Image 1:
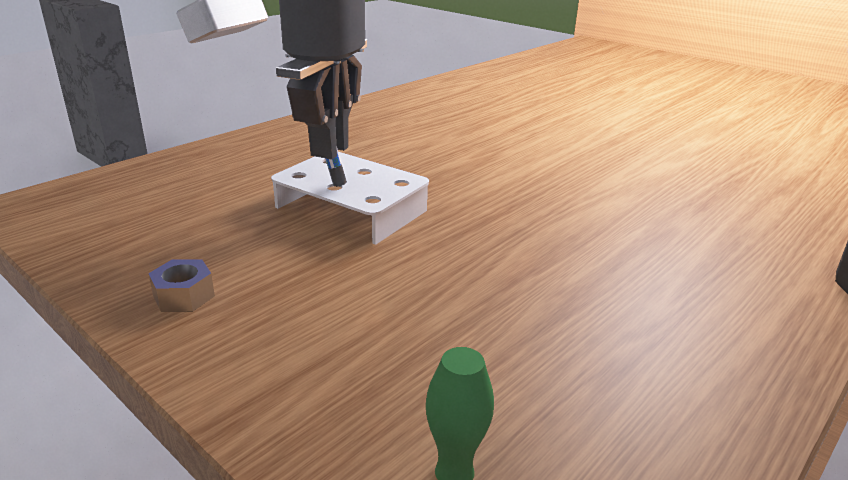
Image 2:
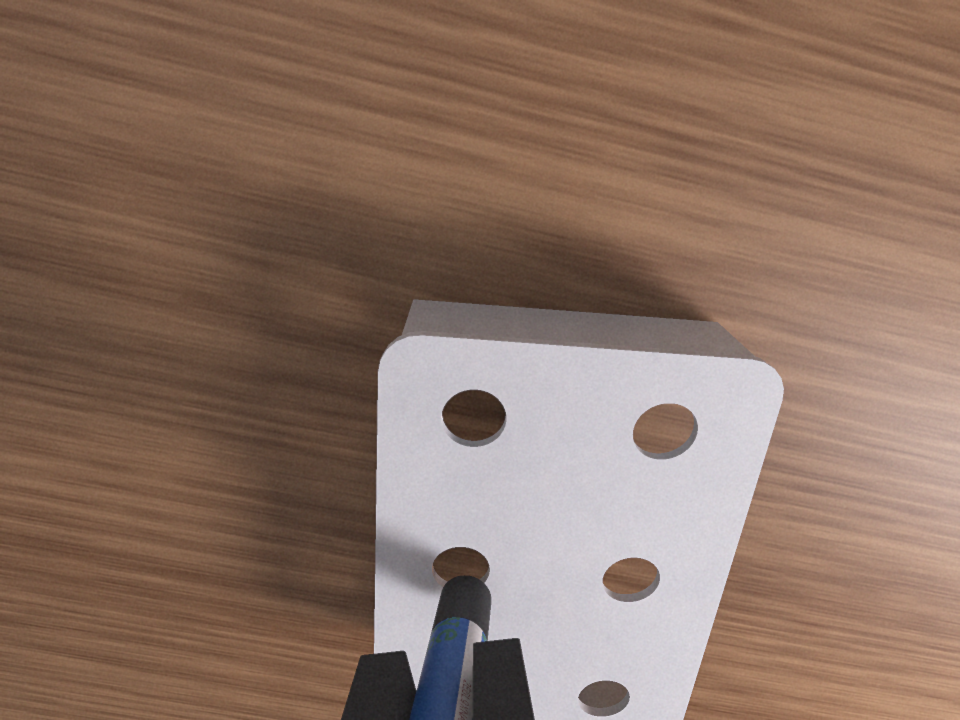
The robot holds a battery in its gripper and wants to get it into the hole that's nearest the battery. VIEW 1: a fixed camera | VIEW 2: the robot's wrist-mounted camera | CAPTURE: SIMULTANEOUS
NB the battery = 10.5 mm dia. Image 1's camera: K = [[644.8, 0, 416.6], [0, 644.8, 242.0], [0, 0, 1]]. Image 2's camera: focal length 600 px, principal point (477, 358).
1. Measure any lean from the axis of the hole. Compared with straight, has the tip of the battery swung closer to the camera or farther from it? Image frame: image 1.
closer
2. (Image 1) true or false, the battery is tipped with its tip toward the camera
true
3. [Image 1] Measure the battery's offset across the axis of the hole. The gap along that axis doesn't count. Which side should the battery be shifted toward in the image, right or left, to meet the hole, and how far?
Left, 4.3 mm
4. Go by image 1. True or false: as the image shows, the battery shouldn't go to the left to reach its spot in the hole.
False
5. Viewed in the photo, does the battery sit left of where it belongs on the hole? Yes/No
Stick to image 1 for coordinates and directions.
No
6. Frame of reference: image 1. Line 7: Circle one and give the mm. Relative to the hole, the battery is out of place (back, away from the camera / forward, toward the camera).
Forward, toward the camera, 1.8 mm
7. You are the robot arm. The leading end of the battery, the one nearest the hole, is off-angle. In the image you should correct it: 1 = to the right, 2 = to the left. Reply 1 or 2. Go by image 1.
2
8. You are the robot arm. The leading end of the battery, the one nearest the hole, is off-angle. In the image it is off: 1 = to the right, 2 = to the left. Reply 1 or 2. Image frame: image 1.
1
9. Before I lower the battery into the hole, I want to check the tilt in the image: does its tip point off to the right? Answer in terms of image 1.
Yes
